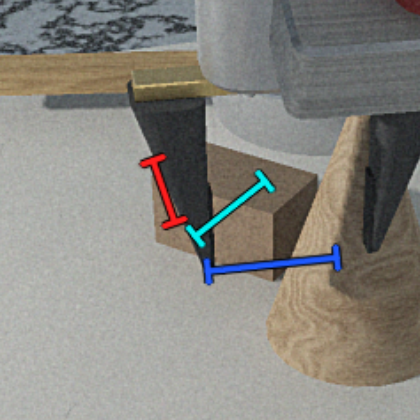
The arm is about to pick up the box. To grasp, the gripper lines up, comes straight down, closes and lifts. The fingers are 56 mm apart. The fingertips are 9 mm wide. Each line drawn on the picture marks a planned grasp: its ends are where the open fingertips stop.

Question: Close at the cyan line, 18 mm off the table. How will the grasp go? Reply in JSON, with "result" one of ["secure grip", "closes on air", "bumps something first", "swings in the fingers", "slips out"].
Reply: {"result": "secure grip"}
